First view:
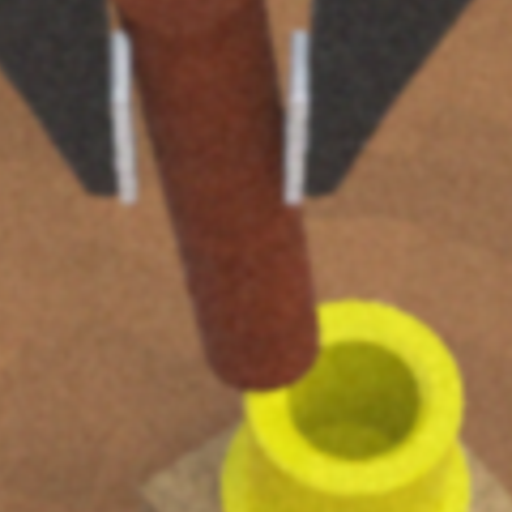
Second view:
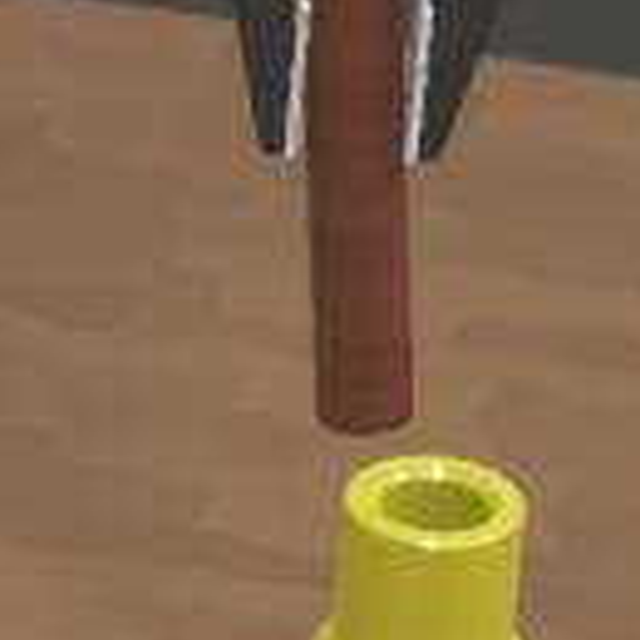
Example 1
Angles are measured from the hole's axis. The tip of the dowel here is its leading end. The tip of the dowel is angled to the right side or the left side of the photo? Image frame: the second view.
It is angled to the right side.
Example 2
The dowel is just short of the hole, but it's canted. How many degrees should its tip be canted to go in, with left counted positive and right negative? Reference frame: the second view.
+6°
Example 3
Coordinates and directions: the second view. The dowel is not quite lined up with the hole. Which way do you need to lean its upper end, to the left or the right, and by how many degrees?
To the right, 6°
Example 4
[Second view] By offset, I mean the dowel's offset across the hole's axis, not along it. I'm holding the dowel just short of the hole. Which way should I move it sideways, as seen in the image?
Right.
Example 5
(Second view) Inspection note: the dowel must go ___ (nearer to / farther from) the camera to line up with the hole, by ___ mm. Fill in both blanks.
Farther from, 0.8 mm
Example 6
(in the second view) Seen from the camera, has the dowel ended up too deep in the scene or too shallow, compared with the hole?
Too shallow
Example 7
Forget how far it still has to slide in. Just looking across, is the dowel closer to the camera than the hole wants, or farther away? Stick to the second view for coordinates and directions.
closer
